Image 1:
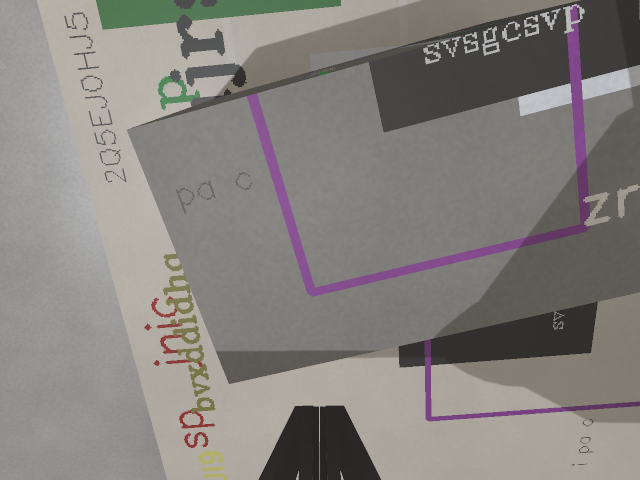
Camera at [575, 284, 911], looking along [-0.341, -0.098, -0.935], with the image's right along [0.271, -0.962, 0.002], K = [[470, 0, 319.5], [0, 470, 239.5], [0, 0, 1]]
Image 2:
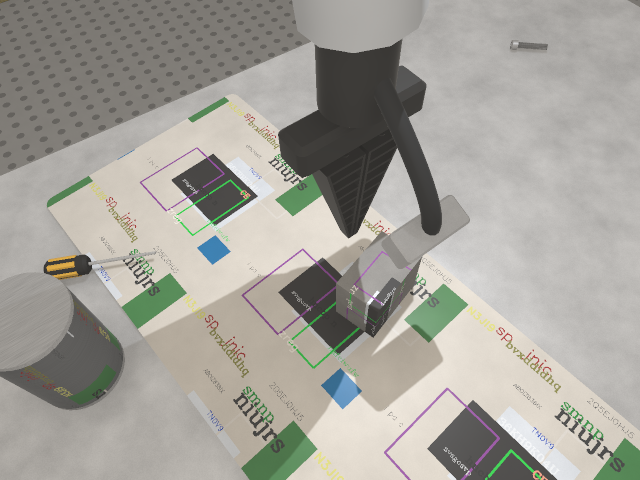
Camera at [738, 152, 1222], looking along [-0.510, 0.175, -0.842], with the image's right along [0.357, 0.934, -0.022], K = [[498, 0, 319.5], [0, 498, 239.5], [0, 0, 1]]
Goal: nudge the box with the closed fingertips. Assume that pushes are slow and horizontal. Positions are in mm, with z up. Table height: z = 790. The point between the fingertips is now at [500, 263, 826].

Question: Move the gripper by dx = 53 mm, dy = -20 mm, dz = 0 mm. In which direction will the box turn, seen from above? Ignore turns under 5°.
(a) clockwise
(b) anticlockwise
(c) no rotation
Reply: b

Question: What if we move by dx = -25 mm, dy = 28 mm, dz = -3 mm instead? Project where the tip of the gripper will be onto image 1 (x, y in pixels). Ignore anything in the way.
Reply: [184, 472]

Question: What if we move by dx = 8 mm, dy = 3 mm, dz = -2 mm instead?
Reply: [315, 391]

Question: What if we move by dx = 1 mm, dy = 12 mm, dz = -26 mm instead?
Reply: [280, 346]
